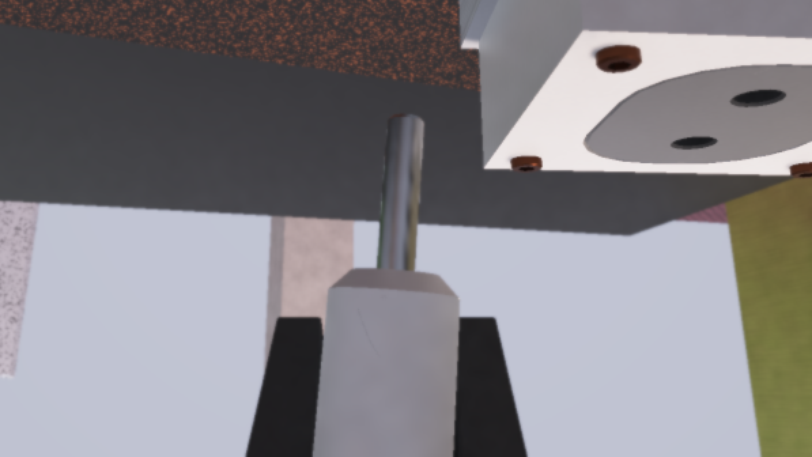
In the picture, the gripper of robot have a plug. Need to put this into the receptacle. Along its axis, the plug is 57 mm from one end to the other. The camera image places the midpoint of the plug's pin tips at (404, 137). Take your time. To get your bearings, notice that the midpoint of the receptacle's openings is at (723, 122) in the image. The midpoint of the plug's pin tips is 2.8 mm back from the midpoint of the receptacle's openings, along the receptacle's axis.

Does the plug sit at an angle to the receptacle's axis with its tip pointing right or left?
right

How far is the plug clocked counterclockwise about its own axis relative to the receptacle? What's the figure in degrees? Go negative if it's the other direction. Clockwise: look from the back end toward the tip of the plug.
5

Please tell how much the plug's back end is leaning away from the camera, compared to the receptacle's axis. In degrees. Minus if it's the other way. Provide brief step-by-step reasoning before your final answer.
If it were straight, the plug would be seen about 73° from end-on
It's seen about 76° from end-on
Its back end leans 76 - 73 = 3° farther from the camera, so its tip points closer to the camera
Answer: 3

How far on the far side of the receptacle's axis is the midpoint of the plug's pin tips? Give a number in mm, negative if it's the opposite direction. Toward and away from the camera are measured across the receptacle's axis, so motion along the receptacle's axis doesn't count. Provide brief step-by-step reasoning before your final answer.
Tip at (404, 137), receptacle at (723, 122)
Gap along the axis ≈ 2.8 mm
Pushed straight in, it lands at (404, 117)
Its miss has a component of 26.2 px closer to the camera
Scale that way ≈ 2.33 px/mm
Offset = 26.2 / 2.33 = 11.2 mm
Answer: -11.2
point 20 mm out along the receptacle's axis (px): (745, 274)
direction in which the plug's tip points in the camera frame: [0.07, -0.95, 0.31]
